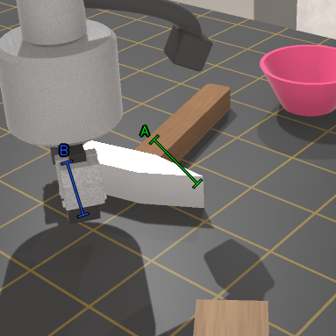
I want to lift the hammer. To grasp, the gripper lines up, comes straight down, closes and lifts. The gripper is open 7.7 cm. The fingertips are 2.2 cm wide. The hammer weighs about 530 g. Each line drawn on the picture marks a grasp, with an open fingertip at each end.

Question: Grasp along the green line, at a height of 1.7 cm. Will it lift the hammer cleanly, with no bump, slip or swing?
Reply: No.
